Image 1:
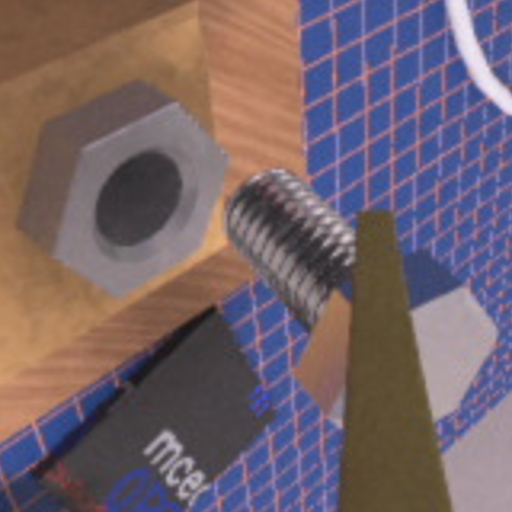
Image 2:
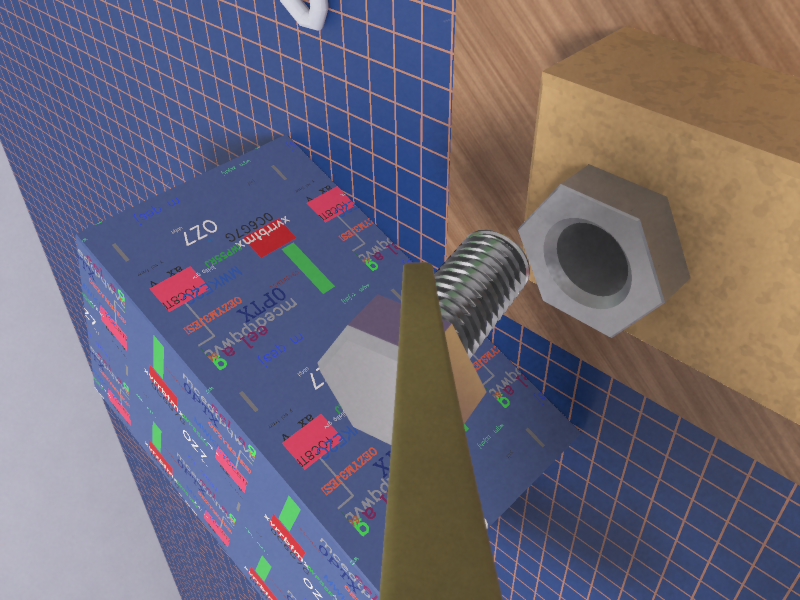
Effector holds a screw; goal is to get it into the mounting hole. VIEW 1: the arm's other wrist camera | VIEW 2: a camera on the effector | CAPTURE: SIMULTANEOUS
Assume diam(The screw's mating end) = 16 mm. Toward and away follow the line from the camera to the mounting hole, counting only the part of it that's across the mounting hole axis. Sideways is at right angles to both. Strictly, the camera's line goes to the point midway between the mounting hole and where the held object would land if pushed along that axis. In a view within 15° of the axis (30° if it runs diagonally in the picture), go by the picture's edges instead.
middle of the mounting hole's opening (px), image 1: [147, 205]
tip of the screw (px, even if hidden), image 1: [262, 208]
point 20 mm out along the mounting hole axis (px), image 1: [227, 261]
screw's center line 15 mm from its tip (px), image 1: [310, 259]
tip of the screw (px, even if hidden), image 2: [496, 261]
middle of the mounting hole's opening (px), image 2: [585, 264]
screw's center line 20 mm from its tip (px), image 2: [449, 317]
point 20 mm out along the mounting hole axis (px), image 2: [527, 311]
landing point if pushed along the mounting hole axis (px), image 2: [533, 233]
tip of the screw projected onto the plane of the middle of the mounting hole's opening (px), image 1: [211, 175]
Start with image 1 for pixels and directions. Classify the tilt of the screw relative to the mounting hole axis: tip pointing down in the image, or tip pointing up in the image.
up
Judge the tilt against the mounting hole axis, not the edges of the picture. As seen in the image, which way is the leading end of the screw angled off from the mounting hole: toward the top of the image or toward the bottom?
top
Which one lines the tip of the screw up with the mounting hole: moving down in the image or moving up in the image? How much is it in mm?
10 mm down
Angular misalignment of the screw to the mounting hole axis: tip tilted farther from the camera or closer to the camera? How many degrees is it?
7.1 deg farther
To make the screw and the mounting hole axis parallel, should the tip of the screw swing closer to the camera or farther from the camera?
closer
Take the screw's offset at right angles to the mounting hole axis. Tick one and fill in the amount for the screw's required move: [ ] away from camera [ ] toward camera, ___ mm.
Toward camera, 9 mm
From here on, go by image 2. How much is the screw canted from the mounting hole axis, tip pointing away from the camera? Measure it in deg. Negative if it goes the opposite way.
+7.3
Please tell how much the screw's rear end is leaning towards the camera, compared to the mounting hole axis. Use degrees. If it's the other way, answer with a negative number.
+7.3
